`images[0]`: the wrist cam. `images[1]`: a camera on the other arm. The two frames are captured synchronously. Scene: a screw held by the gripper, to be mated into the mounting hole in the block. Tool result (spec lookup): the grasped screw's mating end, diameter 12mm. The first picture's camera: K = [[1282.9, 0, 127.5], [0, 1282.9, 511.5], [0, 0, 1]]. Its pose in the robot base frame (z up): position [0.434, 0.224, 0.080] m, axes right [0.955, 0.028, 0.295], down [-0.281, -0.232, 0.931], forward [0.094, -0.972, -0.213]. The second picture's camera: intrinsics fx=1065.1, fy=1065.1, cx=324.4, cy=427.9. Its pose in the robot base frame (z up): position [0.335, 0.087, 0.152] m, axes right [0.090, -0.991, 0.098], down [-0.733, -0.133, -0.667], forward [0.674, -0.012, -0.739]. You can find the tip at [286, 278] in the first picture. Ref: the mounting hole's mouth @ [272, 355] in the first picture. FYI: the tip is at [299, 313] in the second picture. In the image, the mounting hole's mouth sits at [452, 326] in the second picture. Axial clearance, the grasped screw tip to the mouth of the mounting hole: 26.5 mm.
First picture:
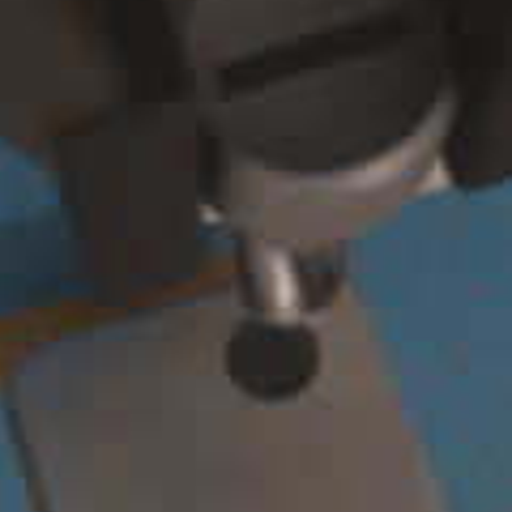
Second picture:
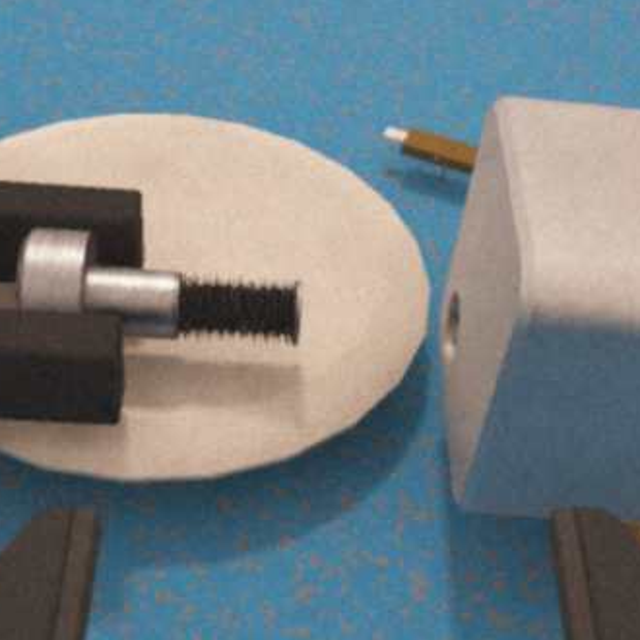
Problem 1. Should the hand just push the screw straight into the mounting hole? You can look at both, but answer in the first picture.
Yes. It's lined up and straight, so guide it straight in.
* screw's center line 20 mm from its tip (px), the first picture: [296, 199]
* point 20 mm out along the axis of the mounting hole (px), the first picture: [283, 298]
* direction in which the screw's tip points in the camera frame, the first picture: [0.08, 0.20, 0.98]
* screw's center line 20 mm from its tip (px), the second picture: [181, 306]
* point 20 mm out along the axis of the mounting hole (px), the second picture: [337, 316]
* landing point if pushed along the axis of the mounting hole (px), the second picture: [452, 326]
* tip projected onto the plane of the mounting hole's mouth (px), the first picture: [271, 357]
